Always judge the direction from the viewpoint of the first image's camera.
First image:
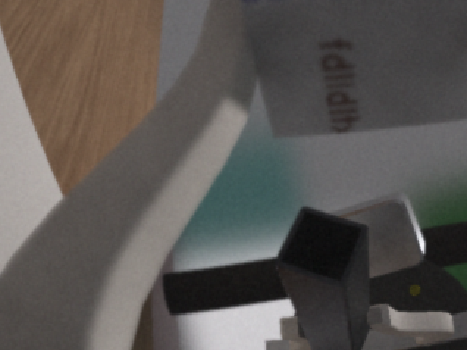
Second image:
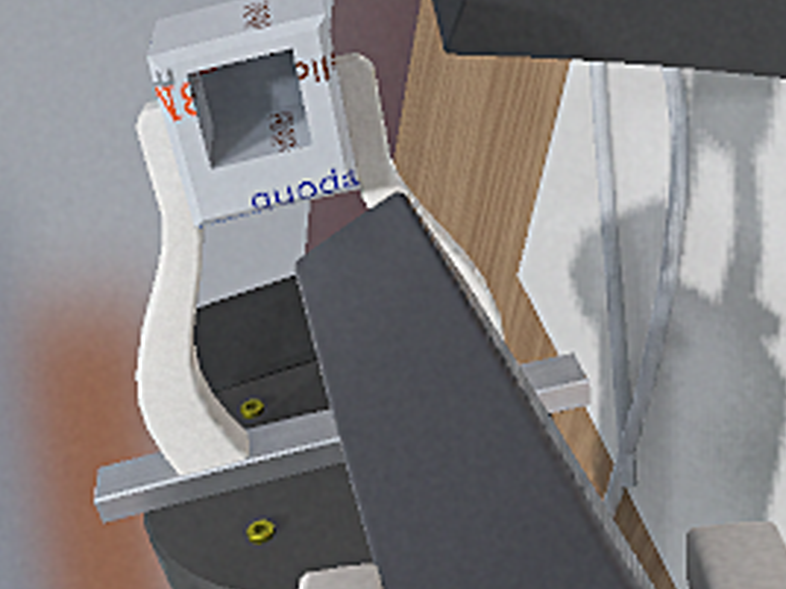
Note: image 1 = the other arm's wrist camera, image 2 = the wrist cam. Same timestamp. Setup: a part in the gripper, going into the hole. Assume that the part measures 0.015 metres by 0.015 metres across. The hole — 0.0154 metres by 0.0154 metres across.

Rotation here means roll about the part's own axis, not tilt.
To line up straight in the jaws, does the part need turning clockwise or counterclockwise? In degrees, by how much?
Counterclockwise, 24°
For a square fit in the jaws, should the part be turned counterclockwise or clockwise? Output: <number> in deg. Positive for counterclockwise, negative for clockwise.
24
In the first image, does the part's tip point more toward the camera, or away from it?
Toward
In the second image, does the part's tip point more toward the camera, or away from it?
Away
